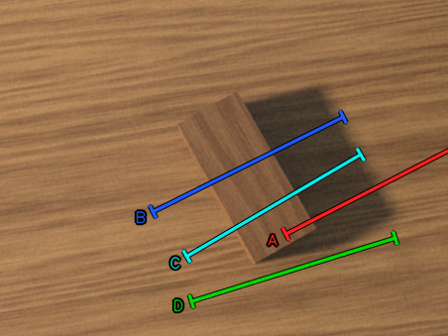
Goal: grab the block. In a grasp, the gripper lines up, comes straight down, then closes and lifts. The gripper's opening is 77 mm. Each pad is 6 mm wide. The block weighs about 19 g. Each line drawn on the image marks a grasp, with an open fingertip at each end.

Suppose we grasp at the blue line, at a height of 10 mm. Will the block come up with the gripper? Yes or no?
Yes
